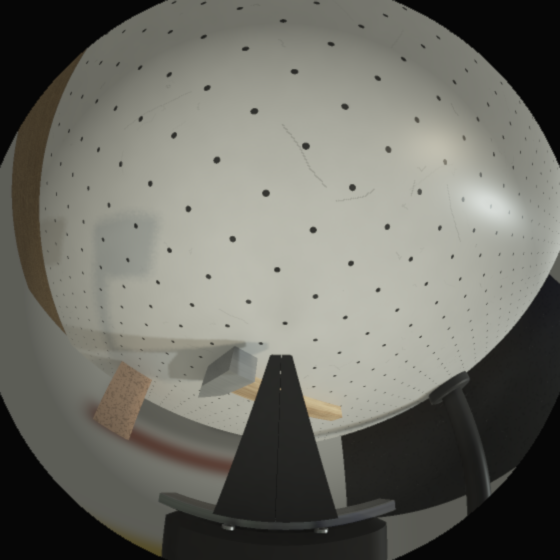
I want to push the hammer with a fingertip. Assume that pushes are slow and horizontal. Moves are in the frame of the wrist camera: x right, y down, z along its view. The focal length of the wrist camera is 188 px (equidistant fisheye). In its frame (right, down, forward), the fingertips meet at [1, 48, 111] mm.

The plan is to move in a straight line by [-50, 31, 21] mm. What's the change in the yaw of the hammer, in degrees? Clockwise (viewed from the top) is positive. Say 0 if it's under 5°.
-27
